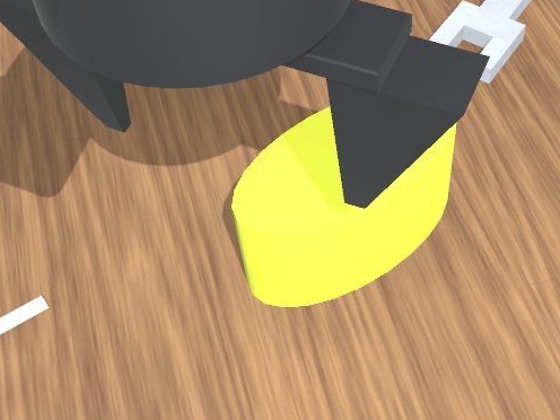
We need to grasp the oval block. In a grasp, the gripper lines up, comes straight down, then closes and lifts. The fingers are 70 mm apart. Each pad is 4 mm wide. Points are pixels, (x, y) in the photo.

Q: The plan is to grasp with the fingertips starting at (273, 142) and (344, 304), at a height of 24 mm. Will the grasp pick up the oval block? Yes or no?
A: Yes
